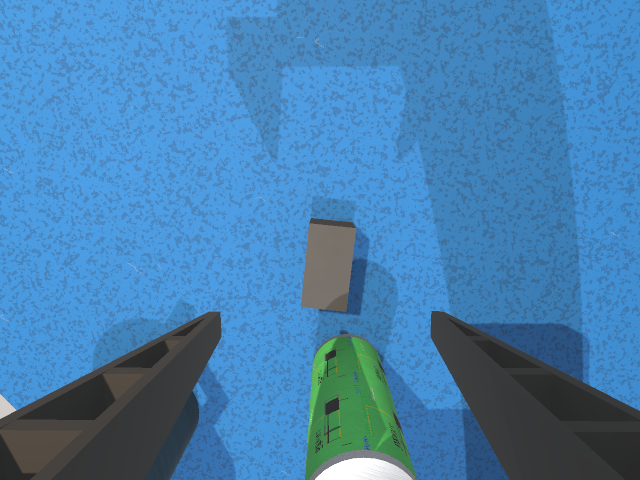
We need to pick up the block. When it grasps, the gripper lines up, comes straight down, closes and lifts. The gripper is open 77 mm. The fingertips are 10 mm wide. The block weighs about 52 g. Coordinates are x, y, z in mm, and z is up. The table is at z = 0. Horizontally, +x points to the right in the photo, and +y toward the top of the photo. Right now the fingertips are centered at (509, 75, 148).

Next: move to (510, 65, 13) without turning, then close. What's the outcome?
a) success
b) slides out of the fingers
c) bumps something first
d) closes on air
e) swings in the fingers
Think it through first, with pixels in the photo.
Open fingertips: (273, 268) and (381, 267)
Their height above the table: 13 mm
Way in: clear.
The fingers overlap it by 20 mm from their tips.
Width at the pads: 31 mm
Once gripped, the pads press on it about 5° from head-on.
Weight: about 52 g
Center of mass: (327, 262), 5 mm horizontally from the middle of where it's gripped
The pads can hold that.
Answer: a
